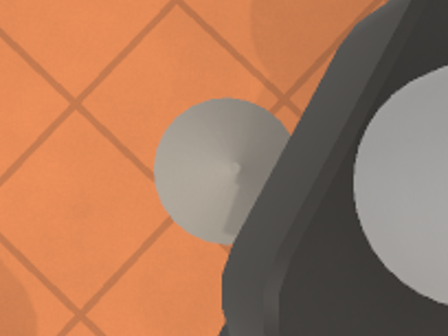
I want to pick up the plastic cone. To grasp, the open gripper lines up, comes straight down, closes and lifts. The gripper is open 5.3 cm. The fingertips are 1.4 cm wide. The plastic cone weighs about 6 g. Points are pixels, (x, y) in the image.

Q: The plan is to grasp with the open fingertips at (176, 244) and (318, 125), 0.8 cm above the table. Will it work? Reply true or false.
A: false
